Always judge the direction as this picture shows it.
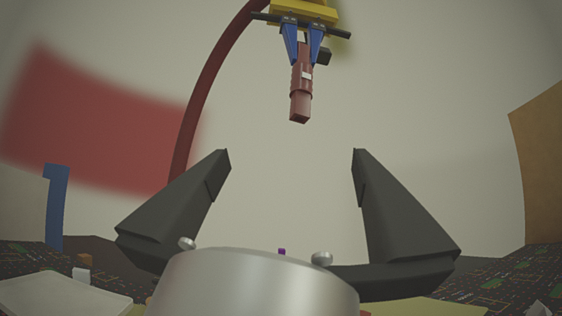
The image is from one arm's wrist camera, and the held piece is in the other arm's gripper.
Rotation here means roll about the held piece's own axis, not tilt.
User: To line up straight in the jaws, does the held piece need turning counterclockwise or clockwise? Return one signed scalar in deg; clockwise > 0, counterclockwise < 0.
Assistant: -9
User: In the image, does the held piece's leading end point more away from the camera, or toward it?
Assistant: Toward
